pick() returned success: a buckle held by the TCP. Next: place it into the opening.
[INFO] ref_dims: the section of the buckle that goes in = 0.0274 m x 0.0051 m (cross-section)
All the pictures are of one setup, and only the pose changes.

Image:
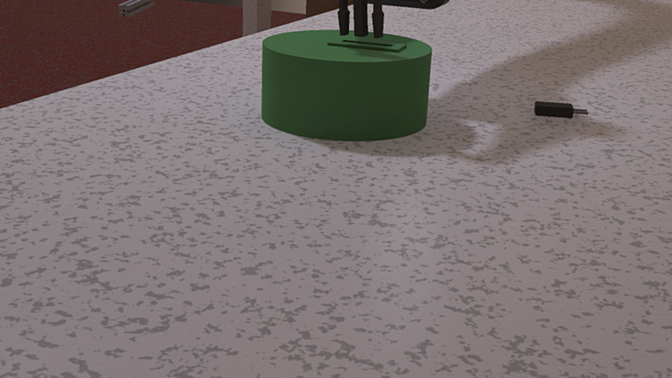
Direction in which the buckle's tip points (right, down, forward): [0.04, 0.95, 0.32]

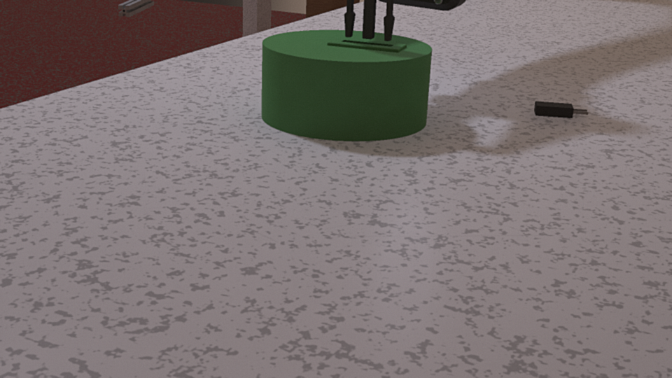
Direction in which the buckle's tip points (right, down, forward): [-0.04, 0.94, 0.34]

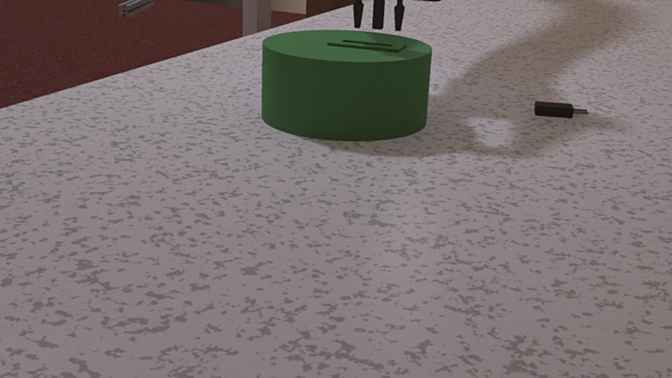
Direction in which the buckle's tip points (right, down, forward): [-0.04, 0.94, 0.34]

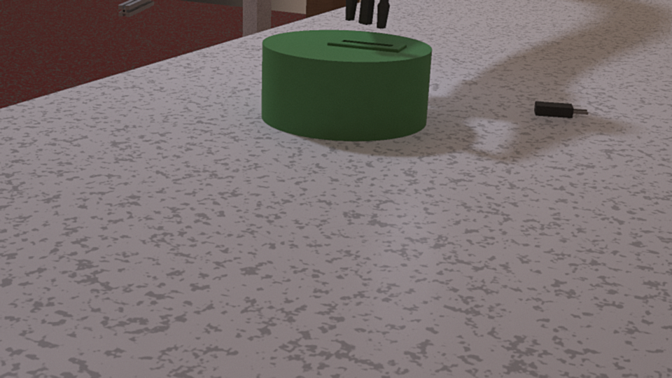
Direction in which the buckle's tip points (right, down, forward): [-0.09, 0.93, 0.35]

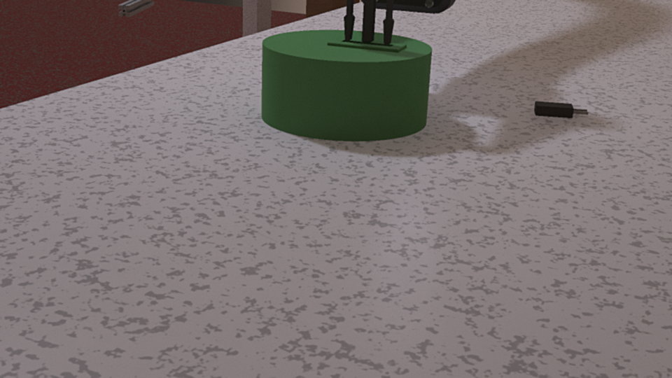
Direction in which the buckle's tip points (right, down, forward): [-0.04, 0.94, 0.33]

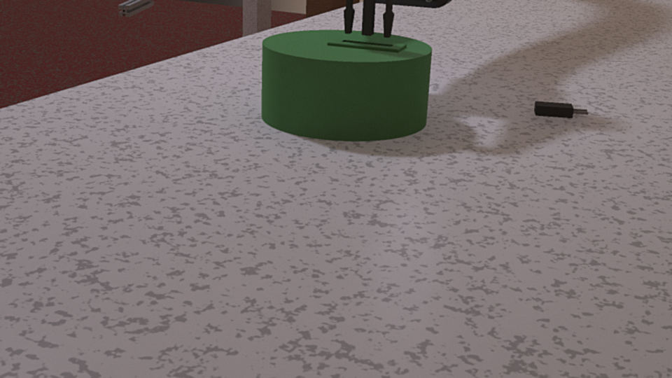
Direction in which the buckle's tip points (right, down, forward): [-0.04, 0.94, 0.34]

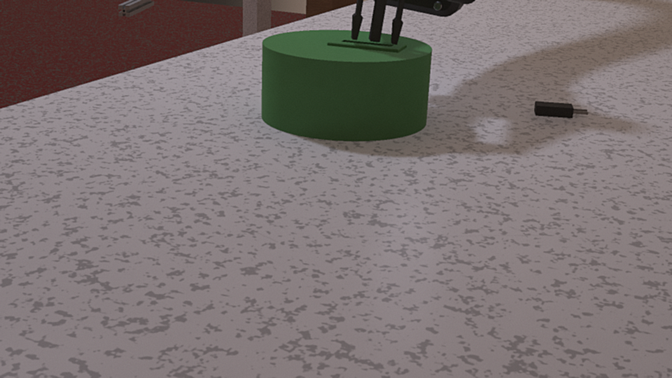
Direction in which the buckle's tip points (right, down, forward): [-0.14, 0.91, 0.38]
